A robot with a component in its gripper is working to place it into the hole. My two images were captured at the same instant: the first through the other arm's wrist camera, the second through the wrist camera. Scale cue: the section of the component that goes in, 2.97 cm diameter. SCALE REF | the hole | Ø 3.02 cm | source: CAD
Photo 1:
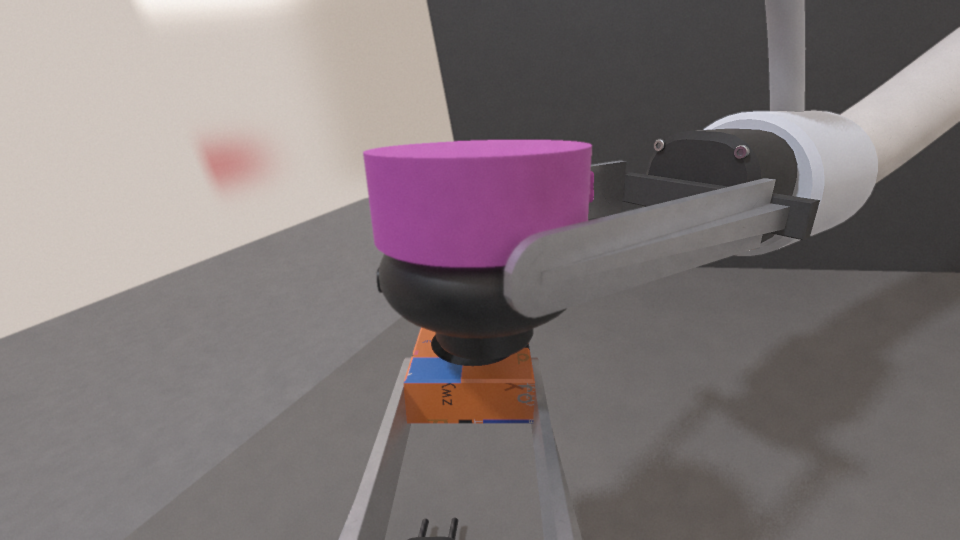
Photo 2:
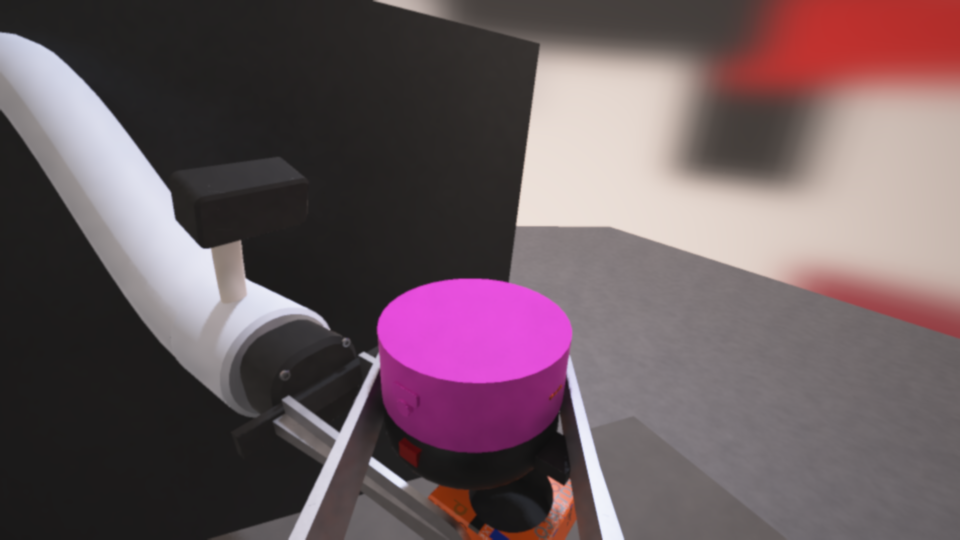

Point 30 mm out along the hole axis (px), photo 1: x=473, y=260
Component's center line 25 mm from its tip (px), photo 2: x=472, y=398
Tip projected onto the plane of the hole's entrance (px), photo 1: x=485, y=366
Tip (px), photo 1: x=484, y=334
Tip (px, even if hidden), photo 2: x=470, y=453
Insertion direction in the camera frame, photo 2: [-0.02, 0.91, 0.42]
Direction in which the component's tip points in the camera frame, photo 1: [0.03, 0.94, 0.34]
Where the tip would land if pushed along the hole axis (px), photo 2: x=470, y=476
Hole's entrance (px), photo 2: x=511, y=491
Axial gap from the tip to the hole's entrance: 11.5 mm
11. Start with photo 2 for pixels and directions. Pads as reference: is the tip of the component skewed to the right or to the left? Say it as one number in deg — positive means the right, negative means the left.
-2
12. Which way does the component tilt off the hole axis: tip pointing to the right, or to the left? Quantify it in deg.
2° left
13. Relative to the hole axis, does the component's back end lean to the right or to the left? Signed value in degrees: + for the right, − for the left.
+2
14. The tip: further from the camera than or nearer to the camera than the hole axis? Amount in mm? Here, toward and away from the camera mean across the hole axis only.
5.6 mm further
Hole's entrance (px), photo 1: x=474, y=341
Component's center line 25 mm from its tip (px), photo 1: x=481, y=257
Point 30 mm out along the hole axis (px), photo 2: x=514, y=428
